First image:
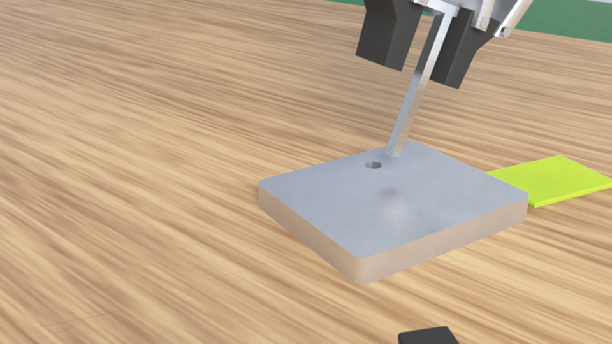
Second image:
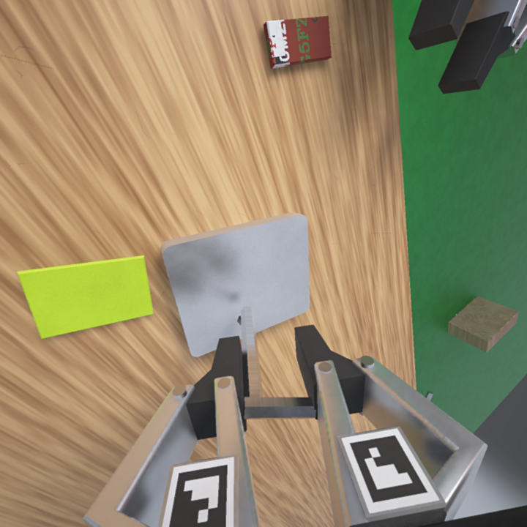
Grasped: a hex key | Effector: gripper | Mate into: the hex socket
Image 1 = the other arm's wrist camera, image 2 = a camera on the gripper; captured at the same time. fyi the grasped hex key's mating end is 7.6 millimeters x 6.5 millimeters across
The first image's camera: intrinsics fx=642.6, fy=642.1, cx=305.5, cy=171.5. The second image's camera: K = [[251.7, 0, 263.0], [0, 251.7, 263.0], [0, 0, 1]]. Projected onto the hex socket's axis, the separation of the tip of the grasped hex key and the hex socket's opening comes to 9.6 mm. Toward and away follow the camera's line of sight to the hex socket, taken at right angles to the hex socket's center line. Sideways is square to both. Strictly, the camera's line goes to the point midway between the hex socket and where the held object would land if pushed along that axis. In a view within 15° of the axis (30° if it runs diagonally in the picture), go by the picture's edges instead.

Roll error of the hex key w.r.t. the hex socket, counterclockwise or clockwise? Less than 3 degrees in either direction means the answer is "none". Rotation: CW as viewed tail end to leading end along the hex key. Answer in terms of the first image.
Clockwise
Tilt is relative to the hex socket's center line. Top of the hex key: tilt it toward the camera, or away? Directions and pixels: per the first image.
Toward
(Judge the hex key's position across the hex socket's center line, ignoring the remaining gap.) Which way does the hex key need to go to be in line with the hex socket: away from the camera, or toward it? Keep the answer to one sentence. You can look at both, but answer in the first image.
It needs to go away from the camera.
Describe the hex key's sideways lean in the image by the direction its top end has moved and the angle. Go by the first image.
Right, 17°
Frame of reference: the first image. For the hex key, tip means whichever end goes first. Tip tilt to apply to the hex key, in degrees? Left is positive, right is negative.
-17°
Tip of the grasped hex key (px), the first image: [391, 154]
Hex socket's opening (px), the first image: [373, 165]
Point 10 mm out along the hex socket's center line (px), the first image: [374, 144]
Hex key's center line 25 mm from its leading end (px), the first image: [412, 98]
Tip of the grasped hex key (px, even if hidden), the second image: [247, 310]
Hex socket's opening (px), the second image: [242, 319]
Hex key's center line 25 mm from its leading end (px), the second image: [249, 338]
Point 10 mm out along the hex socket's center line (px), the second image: [249, 328]
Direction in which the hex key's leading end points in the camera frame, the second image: [-0.10, -0.39, 0.92]
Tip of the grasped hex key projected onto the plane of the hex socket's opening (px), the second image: [240, 303]
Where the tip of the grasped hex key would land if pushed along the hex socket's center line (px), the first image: [390, 175]
